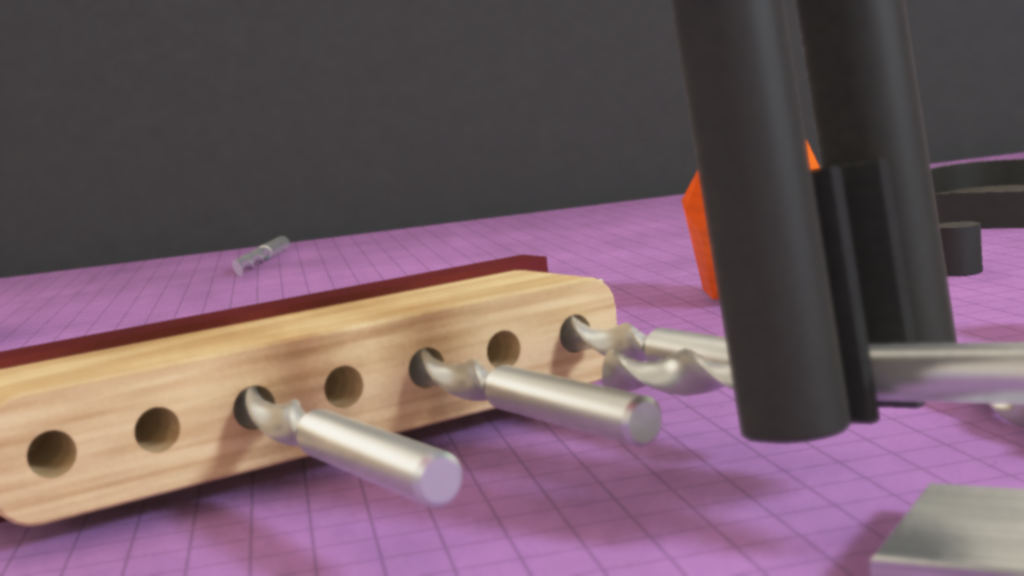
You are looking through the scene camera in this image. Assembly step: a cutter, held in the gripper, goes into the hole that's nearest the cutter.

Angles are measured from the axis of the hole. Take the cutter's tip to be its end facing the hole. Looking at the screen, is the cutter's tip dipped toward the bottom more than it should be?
Yes

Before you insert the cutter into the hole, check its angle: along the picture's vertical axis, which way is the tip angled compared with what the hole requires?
Down

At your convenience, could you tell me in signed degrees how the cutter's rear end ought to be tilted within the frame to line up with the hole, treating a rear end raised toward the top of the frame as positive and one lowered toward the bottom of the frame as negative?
-7°
